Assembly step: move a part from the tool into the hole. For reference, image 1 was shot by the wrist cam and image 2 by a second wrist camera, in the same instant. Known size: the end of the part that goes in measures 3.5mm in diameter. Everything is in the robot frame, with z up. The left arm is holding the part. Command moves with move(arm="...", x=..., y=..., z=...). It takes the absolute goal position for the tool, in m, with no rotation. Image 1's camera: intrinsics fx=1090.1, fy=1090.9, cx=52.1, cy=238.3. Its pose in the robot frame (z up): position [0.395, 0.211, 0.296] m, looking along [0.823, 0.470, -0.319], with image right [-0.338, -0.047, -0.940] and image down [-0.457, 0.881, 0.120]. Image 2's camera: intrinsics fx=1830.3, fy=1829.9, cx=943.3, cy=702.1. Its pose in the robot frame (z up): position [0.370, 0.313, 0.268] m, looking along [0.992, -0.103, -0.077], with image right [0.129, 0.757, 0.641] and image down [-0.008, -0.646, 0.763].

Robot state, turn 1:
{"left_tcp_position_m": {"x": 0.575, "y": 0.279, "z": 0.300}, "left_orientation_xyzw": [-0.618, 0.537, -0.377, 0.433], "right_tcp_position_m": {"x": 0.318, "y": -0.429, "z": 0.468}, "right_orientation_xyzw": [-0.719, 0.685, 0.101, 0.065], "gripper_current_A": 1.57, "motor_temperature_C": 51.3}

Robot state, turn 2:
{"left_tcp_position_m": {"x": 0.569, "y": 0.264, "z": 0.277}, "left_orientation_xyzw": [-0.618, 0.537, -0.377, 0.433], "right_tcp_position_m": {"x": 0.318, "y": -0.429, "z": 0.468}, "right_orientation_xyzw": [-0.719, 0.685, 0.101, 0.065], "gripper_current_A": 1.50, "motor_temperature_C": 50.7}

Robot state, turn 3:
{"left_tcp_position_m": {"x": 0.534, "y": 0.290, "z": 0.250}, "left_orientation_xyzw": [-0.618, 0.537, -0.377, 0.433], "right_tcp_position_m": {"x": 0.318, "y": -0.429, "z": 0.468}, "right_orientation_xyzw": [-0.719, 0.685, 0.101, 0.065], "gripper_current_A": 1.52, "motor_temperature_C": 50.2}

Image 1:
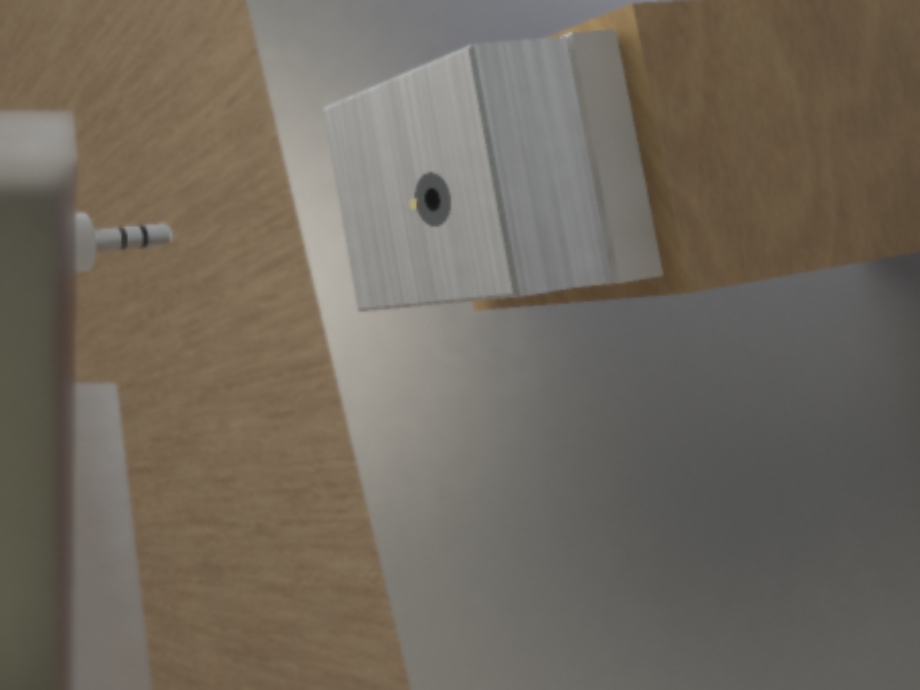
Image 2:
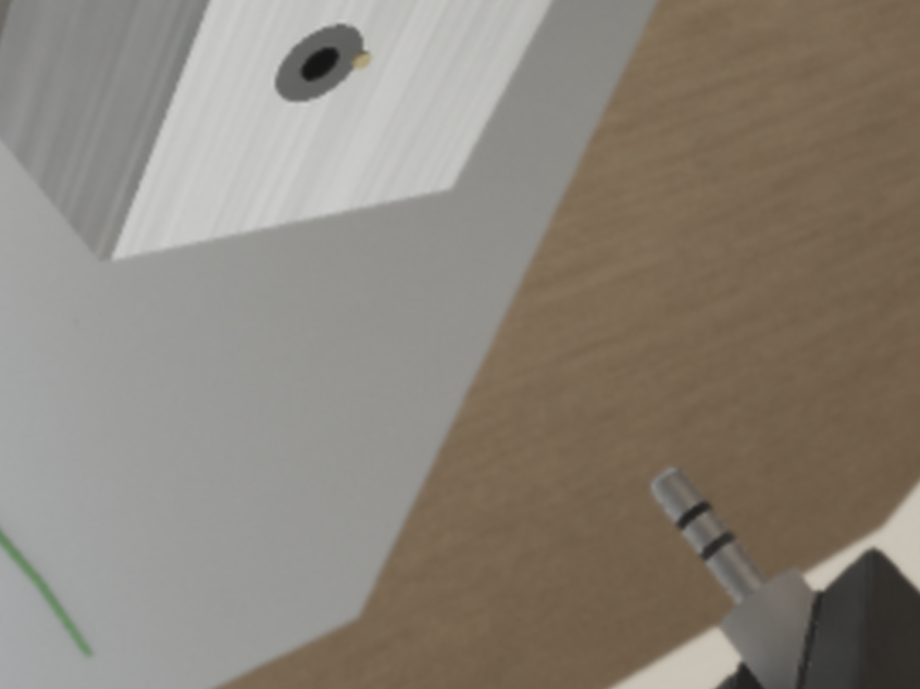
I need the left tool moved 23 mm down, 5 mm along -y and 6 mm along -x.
move(arm="left", x=0.528, y=0.285, z=0.227)
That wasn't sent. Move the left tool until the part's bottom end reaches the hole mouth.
move(arm="left", x=0.534, y=0.290, z=0.200)
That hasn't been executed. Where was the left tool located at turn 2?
{"x": 0.569, "y": 0.264, "z": 0.277}
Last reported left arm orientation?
[-0.618, 0.537, -0.377, 0.433]
